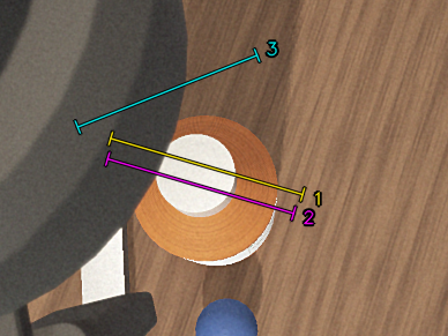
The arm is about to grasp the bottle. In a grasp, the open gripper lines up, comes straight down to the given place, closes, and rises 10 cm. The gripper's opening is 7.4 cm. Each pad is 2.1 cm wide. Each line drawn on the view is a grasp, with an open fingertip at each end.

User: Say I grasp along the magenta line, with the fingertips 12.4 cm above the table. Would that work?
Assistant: Yes.
